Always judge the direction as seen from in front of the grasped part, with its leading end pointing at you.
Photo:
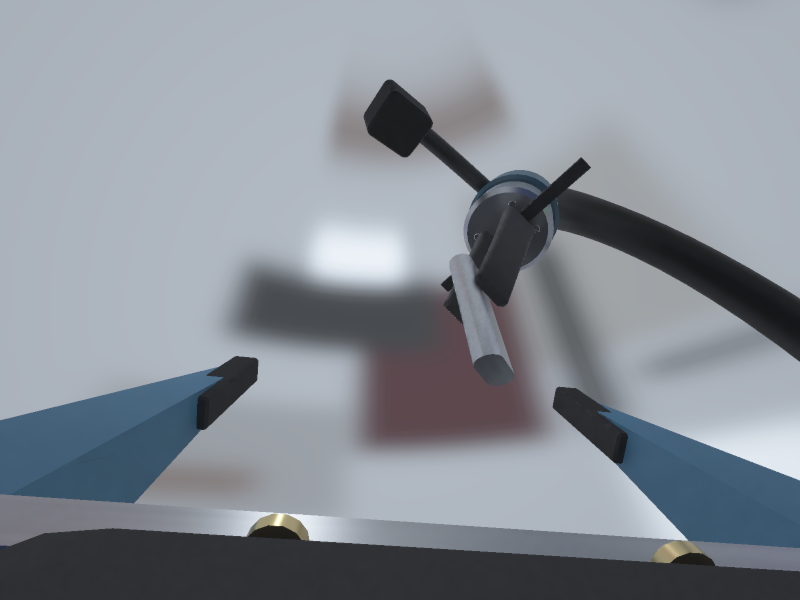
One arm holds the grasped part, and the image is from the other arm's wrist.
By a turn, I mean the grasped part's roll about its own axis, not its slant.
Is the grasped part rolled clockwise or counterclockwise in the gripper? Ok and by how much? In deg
clockwise, 21°
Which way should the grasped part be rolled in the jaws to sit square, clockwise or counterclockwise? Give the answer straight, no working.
counterclockwise
